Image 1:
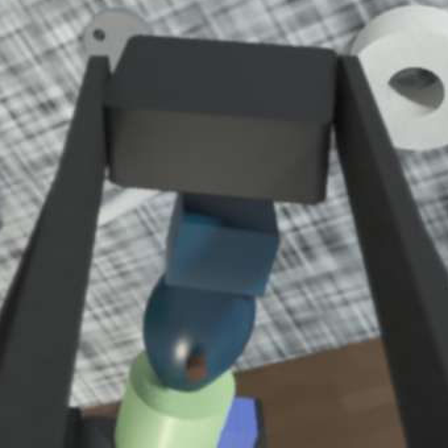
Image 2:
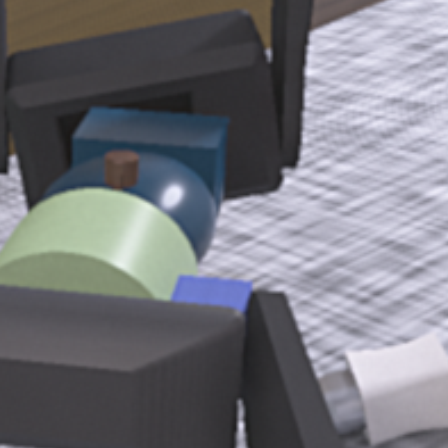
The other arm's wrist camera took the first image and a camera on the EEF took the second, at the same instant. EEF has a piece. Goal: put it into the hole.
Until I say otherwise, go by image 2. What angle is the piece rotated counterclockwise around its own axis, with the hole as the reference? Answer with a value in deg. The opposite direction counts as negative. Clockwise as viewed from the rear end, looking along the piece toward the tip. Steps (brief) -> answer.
Across its tip, its midline runs from [95, 148] to [223, 157]
Matched to the hole, that would run from [96, 159] to [222, 145]
So it's rolled about 11° clockwise
=> -11

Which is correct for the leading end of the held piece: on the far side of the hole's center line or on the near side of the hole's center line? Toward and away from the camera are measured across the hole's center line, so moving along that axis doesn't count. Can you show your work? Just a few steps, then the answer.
Image 2: tip at [158, 152], hole at [131, 147]
Image 1: tip at [229, 208], hole at [211, 163]
Let g be the gap along the axis, d the offset away from image 2's camera, and s the offset to the right in image 2
s ≈ 3.1 mm
In image 2 it looks 1.1 mm out along the axis: 0.36 g + 0.93 d - 0.02 s = 1.1
In image 1 it looks 7.0 mm out along the axis: 0.78 g - 0.61 d + 0.11 s = 7.0
Solving: g = 7.3 mm, d = -1.6 mm
=> near side

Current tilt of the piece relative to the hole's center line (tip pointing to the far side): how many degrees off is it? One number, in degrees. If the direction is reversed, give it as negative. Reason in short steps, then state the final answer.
Tip at [158, 152]
50 mm back along its center line: [76, 325]
If it were straight, that would be at [200, 356]
The difference has a component of 46.3 px to the near side
At about 9.99 px/mm, that's 46.3 / 9.99 = 4.6 mm
Its rear end leans asin(4.6 / 50) = 5° that way, so its tip points to the far side
=> 5

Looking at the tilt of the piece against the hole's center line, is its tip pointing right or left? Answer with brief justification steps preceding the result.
Tip at [158, 152]
50 mm back along its center line: [76, 325]
If it were straight, that would be at [200, 356]
The difference has a component of 116.2 px left
At about 11.33 px/mm, that's 116.2 / 11.33 = 10.3 mm
Its rear end leans asin(10.3 / 50) = 12° that way, so its tip points right
=> right
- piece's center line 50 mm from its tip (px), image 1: [169, 424]
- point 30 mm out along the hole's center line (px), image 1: [213, 302]
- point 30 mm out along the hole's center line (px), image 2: [148, 250]
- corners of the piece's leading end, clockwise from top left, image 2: [96, 107], [225, 117], [220, 197], [94, 187]
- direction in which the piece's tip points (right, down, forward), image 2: [0.22, -0.41, 0.88]
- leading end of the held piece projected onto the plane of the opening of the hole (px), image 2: [154, 130]
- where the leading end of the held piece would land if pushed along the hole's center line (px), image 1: [229, 171]

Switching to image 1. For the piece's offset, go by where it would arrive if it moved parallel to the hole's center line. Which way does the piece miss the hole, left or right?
right

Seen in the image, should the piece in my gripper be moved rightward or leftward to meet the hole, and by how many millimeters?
Leftward, 2.8 mm
